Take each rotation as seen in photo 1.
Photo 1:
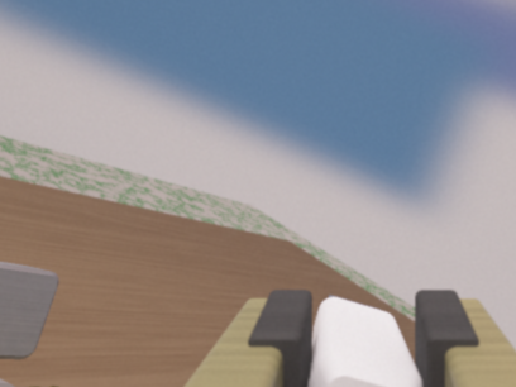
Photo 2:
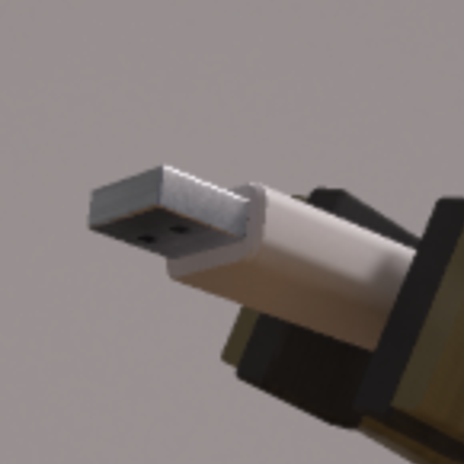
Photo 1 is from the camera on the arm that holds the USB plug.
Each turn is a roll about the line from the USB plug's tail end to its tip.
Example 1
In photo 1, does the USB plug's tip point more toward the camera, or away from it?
Away
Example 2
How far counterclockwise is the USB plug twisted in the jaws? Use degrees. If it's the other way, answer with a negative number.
-16
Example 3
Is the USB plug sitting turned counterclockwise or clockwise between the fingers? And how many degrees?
Clockwise, 16 degrees
